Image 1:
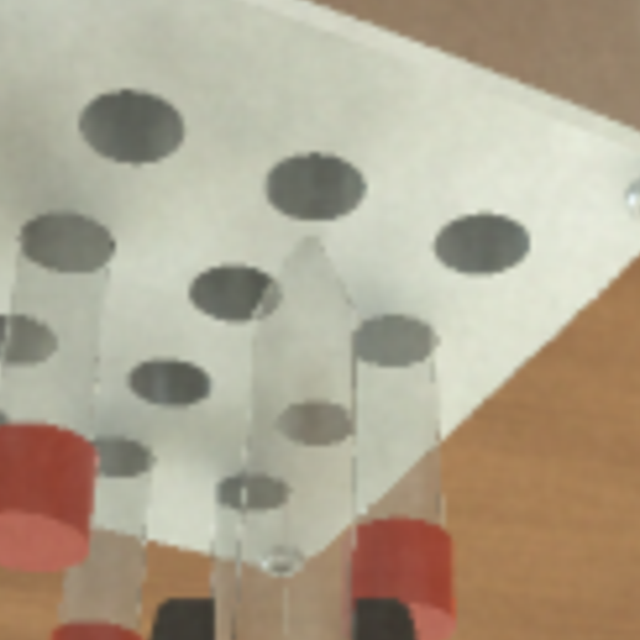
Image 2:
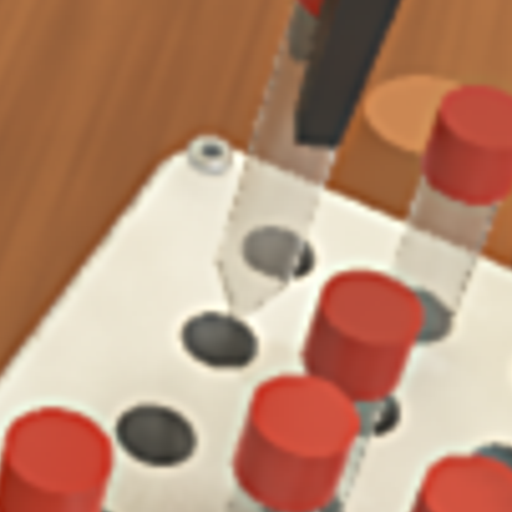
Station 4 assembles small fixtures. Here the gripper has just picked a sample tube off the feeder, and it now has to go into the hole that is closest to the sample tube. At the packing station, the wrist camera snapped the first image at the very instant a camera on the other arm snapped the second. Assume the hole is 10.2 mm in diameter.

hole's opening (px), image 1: (314, 188)
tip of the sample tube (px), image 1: (309, 243)
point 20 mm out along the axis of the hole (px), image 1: (312, 352)
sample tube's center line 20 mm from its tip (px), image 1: (301, 417)
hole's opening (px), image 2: (219, 340)
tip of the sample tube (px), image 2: (239, 312)
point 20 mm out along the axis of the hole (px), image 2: (251, 231)
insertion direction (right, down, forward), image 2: [-0.08, 0.73, 0.68]
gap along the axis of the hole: 6.1 mm
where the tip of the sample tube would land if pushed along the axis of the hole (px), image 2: (229, 344)
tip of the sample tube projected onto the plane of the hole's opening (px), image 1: (310, 196)
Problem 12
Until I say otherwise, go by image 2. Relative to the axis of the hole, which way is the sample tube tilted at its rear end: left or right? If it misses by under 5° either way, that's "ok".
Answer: ok
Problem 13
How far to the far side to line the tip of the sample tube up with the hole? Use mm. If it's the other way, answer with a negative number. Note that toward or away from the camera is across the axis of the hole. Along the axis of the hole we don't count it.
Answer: +0.1
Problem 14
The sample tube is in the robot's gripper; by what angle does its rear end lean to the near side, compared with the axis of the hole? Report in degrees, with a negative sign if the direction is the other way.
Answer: +1
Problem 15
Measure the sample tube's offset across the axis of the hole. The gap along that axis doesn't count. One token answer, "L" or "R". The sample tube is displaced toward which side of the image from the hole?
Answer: R
